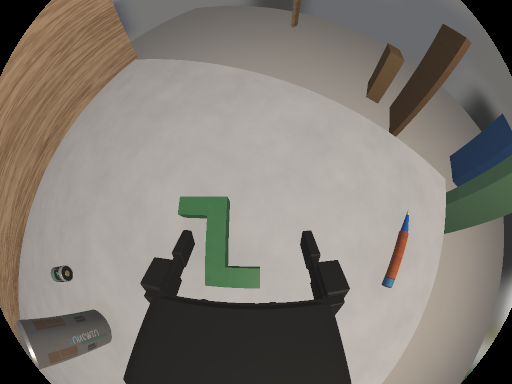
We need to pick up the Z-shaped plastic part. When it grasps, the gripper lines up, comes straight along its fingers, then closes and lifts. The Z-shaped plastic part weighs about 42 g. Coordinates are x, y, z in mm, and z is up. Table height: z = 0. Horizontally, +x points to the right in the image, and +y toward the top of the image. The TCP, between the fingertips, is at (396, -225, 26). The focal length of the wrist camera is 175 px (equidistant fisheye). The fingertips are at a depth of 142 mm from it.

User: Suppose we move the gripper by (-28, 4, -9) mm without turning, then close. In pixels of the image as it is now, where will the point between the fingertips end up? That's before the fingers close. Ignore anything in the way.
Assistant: (216, 234)

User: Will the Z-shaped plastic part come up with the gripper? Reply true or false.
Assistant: true

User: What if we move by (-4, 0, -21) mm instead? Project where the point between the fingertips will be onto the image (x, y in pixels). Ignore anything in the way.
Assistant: (243, 240)

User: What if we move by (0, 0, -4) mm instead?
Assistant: (246, 239)
